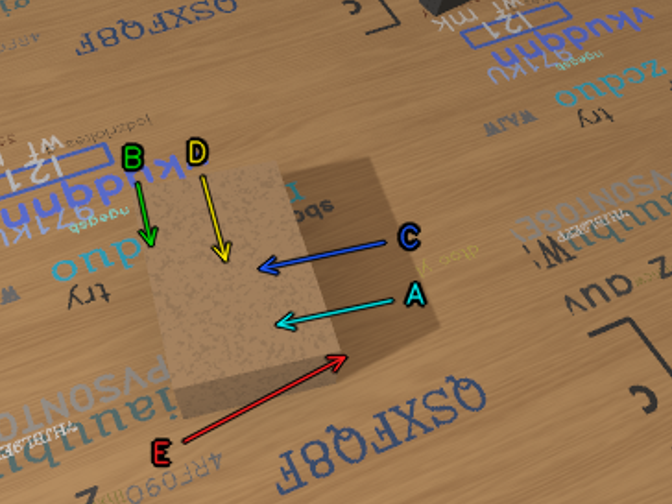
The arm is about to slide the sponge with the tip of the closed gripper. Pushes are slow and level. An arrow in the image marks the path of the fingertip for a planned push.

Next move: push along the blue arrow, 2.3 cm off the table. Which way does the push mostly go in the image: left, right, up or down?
left

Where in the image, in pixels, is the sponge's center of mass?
(231, 284)

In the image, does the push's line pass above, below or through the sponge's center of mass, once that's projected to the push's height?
Through it

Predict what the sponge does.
It slides along with almost no turn.
